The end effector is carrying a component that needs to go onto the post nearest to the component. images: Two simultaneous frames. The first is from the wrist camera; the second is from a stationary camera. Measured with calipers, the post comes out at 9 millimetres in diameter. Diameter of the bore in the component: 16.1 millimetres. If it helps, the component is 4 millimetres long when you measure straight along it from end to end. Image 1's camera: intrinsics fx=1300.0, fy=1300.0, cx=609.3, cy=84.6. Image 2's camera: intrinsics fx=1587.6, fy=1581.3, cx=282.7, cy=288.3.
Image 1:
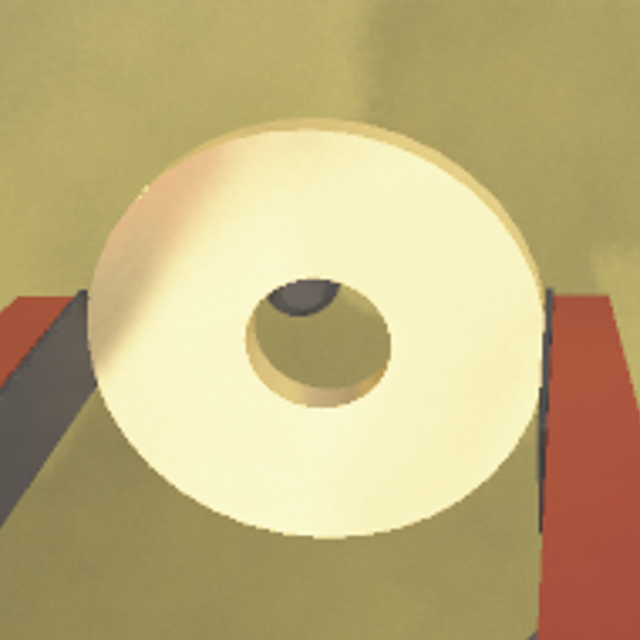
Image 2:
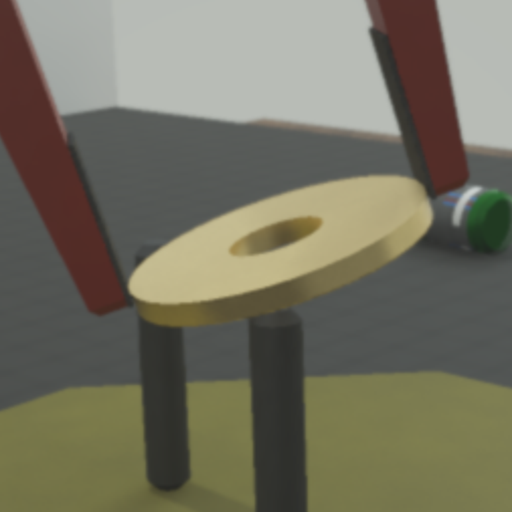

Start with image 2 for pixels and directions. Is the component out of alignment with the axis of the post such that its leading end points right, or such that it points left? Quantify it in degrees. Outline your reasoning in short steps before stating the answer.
Leading end at (283,259)
10 mm back along its center line: (264,202)
If it were straight, that would be at (281,198)
The difference has a component of 17.6 px left
At about 6.24 px/mm, that's 17.6 / 6.24 = 2.8 mm
Its tail end leans asin(2.8 / 10) = 16° that way, so its leading end points right
=> right, 16°

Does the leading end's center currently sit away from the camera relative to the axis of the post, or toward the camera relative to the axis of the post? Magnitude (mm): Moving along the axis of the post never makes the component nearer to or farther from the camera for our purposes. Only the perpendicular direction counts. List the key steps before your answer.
Image 2: leading end at (283,259), post at (274,307)
Image 1: leading end at (325,326), post at (303,289)
Let g be the gap along the axis, d the offset away from image 2's camera, and s the offset to the right in image 2
s ≈ 1.7 mm
In image 2 it looks 7.9 mm out along the axis: 0.96 g + 0.28 d = 7.9
In image 1 it looks 4.6 mm out along the axis: 0.43 g - 0.87 d + 0.22 s = 4.6
Solving: g = 8.4 mm, d = -0.7 mm
=> toward, 0.7 mm

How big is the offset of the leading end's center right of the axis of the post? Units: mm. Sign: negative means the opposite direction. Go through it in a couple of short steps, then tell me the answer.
Leading end at (283,259), post at (274,307)
Gap along the axis ≈ 8.4 mm
Pushed straight on, it lands at (285,308)
Its miss has a component of 10.3 px right
Scale that way ≈ 6.11 px/mm
Offset = 10.3 / 6.11 = 1.7 mm
=> +1.7

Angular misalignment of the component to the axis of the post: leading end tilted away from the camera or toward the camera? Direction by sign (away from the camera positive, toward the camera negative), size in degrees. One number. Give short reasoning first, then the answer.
If it were straight, the component would be seen about 76° from end-on
It's seen about 74° from end-on
Its tail end leans 76 - 74 = 2° toward the camera, so its leading end points away from the camera
=> +2
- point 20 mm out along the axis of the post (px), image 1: (321,371)
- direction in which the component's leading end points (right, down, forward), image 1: [-0.02, -0.30, 0.95]
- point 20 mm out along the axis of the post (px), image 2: (271,188)
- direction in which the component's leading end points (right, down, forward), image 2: [0.31, 0.90, 0.30]
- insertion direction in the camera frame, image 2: [0.03, 0.96, 0.26]
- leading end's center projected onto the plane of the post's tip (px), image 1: (318,294)

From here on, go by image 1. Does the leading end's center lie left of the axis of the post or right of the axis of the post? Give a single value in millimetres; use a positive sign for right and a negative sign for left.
+1.5

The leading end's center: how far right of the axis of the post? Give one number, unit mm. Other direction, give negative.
+1.5
